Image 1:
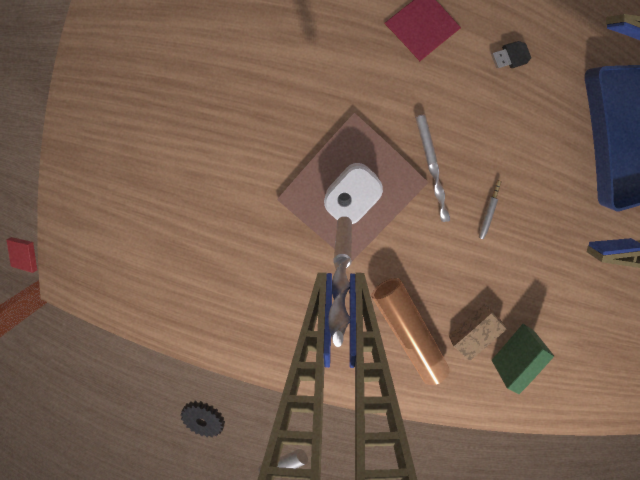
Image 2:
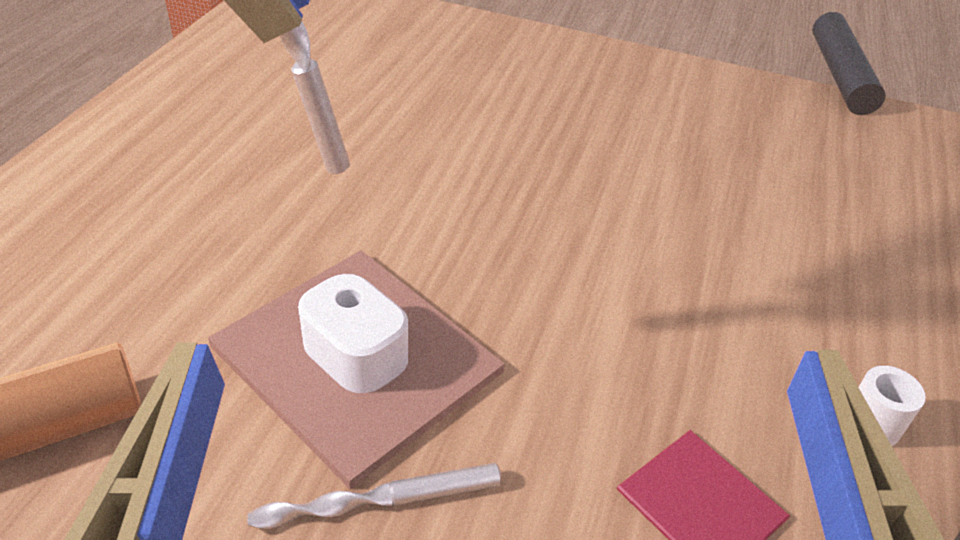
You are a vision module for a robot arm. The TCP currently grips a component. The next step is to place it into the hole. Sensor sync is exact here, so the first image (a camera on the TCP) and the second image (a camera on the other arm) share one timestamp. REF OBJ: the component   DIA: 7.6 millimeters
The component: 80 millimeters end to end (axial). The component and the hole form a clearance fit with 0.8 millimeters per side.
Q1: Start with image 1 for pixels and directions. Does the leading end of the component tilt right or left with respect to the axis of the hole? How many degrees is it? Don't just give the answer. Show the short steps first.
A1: Leading end at x=344, y=222
50 mm back along its center line: x=341, y=282
If it were straight, that would be at x=344, y=256
The difference has a component of 2.8 px left
At about 2.62 px/mm, that's 2.8 / 2.62 = 1.1 mm
Its rear end leans asin(1.1 / 50) = 1° that way, so its leading end points right
=> 1° right
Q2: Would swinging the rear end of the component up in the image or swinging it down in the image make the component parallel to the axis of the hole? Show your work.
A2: Leading end at x=344, y=222
50 mm back along its center line: x=341, y=282
If it were straight, that would be at x=344, y=256
The difference has a component of 26.9 px down in the image
At about 2.42 px/mm, that's 26.9 / 2.42 = 11.1 mm
Its rear end leans asin(11.1 / 50) = 13° that way, so its leading end points up in the image
=> up
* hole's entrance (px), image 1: x=344, y=199
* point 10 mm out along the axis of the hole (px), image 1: x=344, y=202
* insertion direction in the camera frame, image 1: [0.03, -0.29, 0.96]
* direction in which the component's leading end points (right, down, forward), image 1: [0.05, -0.50, 0.87]
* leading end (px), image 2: x=339, y=168
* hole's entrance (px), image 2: x=349, y=297
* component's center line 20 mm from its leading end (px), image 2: x=320, y=113
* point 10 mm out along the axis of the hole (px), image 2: x=347, y=277
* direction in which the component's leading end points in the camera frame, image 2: [0.17, 0.74, 0.65]
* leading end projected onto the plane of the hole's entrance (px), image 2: x=348, y=297
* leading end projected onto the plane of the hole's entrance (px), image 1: x=344, y=199
